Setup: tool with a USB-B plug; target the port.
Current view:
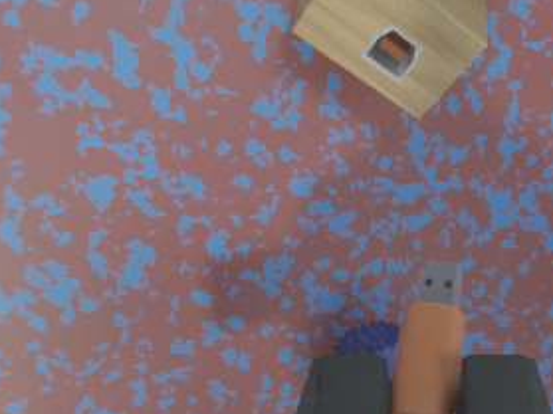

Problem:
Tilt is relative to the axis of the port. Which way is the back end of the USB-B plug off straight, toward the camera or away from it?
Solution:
Toward the camera, by 4.4°.
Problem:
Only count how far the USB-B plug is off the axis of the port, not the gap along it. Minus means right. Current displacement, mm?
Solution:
-11 mm
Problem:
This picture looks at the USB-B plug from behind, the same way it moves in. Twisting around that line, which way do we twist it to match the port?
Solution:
Clockwise.
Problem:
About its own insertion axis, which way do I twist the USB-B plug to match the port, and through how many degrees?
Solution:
Clockwise, through 38.2 degrees.
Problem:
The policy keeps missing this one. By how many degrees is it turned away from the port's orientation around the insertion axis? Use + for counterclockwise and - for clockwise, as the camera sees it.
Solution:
38.2°
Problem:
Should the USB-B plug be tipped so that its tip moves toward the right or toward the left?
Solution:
Its tip should move toward the left.
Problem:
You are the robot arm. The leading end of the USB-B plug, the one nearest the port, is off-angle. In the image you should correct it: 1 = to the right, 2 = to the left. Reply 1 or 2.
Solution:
2
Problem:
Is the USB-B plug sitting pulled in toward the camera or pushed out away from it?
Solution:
Pushed out away from the camera, 12 mm.
